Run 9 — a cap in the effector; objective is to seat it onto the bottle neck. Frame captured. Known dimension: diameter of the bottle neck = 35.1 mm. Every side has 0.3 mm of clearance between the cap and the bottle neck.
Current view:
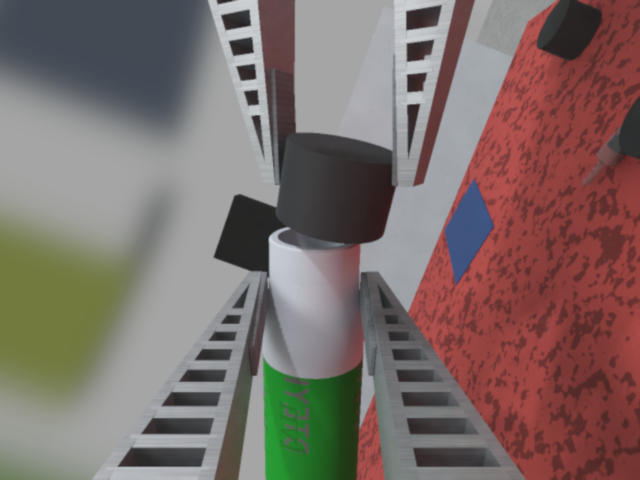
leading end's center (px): [330, 220]
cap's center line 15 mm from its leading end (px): [338, 181]
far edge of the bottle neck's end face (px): [316, 225]
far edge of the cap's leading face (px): [330, 204]
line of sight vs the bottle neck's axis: 74°
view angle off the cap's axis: 70°
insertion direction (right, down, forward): [-0.02, 0.96, 0.29]
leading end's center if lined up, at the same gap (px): [315, 216]
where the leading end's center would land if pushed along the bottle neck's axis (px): [329, 241]
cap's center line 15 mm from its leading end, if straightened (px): [331, 180]

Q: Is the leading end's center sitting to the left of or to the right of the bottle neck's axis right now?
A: right

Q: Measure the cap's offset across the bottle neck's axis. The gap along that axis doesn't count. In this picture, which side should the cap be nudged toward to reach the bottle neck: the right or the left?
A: It should be nudged toward the left.

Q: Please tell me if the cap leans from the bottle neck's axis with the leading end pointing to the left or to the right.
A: left

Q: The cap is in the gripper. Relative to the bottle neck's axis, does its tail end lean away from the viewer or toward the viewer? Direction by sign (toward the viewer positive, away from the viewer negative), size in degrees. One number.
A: 6

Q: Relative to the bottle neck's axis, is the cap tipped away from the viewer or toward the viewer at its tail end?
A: toward

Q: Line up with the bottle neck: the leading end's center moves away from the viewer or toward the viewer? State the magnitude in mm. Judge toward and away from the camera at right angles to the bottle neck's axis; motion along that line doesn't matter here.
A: 5.9 mm away

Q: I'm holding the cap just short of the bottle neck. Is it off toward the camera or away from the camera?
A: It's off toward the camera.
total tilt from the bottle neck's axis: 11°
